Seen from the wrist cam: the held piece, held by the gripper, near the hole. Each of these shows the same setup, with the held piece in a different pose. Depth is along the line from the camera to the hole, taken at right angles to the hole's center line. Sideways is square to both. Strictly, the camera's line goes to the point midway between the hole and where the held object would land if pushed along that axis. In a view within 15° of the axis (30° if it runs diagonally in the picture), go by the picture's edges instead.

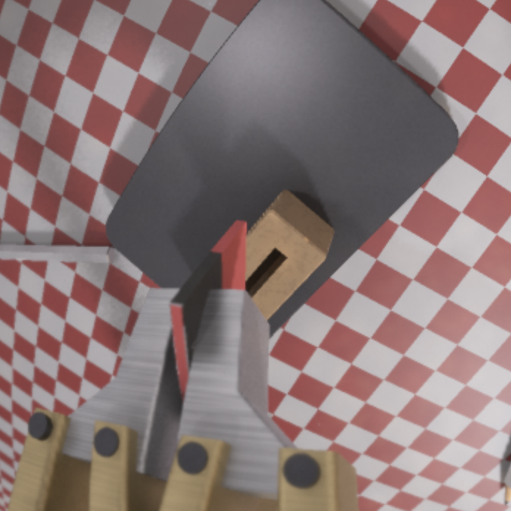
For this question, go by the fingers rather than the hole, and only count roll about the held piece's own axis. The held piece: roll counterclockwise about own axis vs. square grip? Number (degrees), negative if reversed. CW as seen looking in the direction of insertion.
-12
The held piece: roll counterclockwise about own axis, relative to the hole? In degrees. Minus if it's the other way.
35
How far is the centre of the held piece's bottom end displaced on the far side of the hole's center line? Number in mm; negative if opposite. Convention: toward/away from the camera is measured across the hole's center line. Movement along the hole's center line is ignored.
-5
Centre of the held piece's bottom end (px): [241, 274]
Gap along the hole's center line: 4 mm

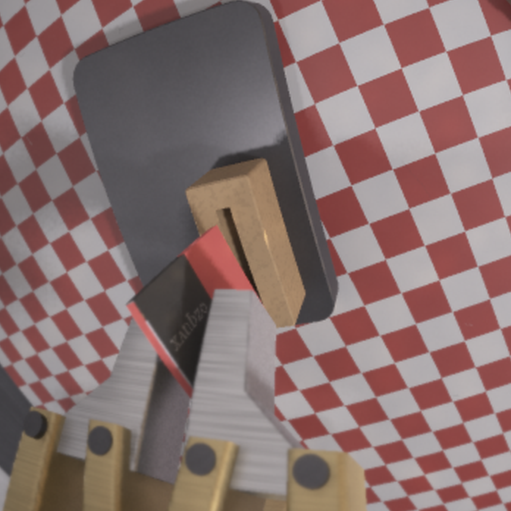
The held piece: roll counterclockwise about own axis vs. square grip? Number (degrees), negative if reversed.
21
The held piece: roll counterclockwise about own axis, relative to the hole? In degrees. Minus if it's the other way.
13
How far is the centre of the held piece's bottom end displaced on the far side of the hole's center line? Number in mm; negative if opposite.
-2
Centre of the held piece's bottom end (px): [241, 276]
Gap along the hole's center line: 7 mm

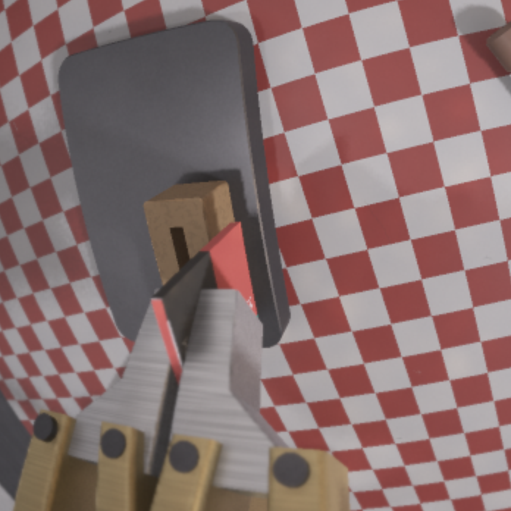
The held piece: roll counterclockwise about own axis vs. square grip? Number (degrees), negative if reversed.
0
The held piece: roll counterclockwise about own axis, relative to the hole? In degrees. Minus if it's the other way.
-1
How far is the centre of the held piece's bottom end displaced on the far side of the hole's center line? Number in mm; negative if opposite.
-13
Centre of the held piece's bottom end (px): [245, 276]
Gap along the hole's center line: 3 mm

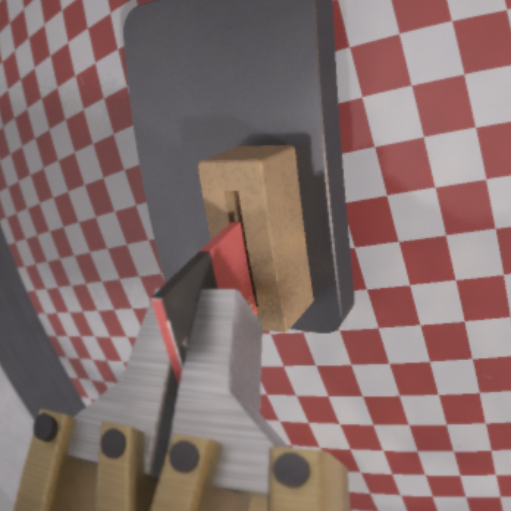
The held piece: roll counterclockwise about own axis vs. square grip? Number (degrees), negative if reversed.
0
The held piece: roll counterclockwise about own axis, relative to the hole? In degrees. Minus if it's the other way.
0
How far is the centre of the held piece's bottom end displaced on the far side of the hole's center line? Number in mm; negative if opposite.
3
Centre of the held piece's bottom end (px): [245, 276]
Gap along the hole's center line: 0 mm
